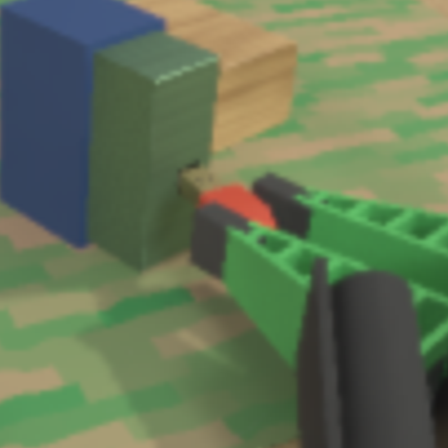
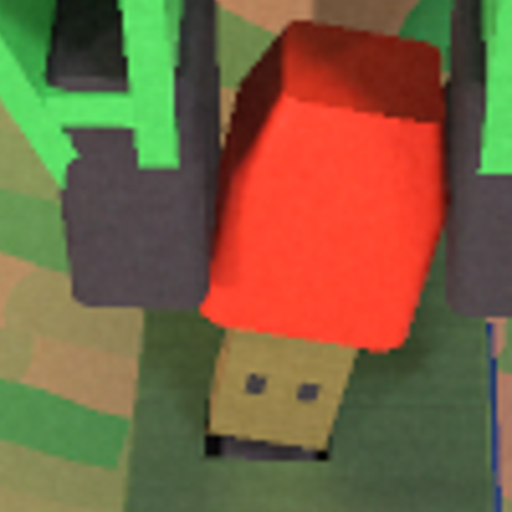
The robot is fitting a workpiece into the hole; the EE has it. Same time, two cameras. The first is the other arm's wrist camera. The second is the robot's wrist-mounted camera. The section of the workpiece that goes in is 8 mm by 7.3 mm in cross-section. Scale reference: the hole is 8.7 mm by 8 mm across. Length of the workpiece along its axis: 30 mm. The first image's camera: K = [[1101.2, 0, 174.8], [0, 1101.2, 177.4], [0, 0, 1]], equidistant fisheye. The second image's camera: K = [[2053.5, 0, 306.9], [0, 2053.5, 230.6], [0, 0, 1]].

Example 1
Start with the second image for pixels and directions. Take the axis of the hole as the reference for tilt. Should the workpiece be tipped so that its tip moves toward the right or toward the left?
Its tip should move toward the right.
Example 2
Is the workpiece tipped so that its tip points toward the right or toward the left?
Its tip points toward the left.
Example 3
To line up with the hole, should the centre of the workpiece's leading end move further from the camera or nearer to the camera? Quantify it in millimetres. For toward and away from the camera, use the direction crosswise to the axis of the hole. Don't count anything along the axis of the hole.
nearer, 0.1 mm
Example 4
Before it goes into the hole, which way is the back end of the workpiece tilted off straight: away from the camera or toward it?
The back end is tilted 4° away from the camera.
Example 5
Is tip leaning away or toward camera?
toward
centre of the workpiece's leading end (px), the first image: (190, 179)
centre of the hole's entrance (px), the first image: (187, 178)
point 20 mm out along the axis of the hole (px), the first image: (244, 208)
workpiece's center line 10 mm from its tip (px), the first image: (212, 199)
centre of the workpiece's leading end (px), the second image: (267, 403)
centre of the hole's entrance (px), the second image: (269, 412)
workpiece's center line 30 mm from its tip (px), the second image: (363, 73)
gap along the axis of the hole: 1.0 mm
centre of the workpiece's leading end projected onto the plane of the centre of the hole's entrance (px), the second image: (267, 411)
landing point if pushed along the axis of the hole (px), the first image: (187, 178)
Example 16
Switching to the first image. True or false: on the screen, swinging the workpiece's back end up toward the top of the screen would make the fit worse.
False
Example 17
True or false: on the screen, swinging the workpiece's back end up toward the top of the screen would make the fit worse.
False
